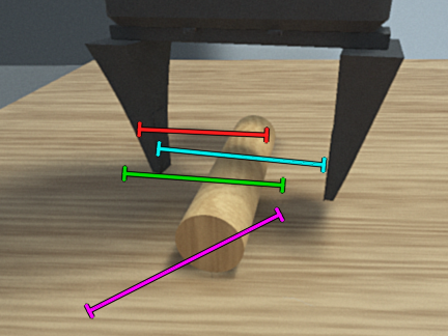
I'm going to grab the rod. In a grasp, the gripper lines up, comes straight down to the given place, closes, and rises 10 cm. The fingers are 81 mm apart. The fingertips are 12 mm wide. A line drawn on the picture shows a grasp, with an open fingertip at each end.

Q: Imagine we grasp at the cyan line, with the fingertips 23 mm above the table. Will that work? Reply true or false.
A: false
